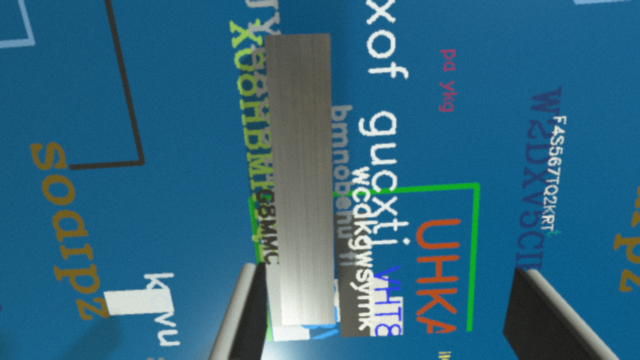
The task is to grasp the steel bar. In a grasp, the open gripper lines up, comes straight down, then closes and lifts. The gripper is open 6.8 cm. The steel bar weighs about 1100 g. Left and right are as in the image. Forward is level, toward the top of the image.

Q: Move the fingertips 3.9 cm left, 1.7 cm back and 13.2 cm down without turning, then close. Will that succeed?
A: Yes

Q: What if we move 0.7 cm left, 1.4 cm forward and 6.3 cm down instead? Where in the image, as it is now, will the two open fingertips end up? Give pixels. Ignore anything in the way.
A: [269, 179] and [432, 182]

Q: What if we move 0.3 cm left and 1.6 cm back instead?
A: [259, 340] and [490, 346]
